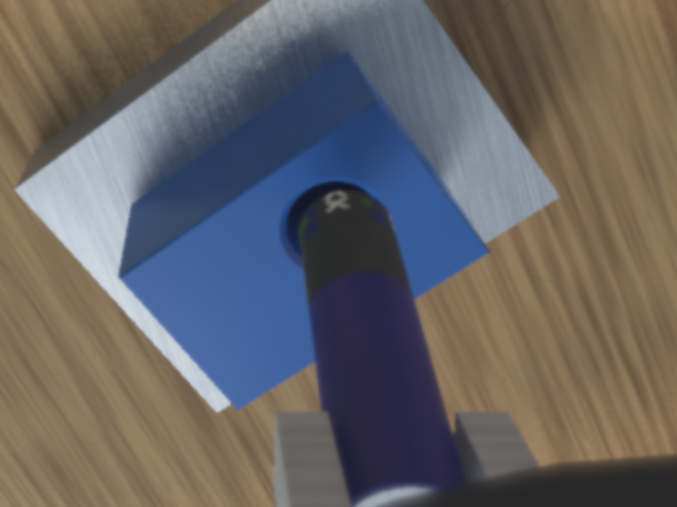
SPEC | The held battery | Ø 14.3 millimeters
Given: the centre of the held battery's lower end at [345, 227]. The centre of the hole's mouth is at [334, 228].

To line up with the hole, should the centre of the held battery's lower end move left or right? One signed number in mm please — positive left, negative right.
+1.6
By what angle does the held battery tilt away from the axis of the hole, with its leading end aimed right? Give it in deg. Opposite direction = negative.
+5
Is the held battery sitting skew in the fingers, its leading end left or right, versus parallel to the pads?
right
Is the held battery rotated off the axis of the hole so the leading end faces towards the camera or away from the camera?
towards
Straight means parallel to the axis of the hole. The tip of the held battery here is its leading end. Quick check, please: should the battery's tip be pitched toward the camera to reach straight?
No
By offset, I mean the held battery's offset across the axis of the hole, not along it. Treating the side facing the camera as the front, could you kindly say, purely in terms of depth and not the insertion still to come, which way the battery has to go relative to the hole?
Toward the back
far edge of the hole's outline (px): [348, 268]
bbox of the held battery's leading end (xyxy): [298, 189, 391, 263]
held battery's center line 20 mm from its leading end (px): [363, 319]
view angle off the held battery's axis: 38 degrees
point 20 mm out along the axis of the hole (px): [355, 292]
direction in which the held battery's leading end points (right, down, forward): [0.03, -0.47, 0.88]
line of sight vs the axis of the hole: 29 degrees
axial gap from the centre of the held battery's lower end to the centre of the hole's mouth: 9.1 mm
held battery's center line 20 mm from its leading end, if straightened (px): [369, 297]
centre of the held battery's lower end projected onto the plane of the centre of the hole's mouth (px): [336, 201]
